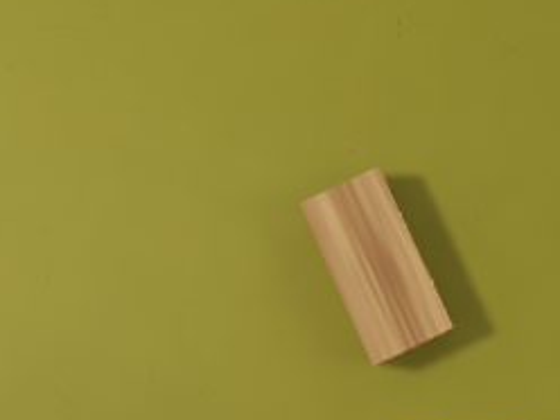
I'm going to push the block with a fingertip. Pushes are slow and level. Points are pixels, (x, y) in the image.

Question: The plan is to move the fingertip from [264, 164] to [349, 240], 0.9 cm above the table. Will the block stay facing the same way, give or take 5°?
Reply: Yes
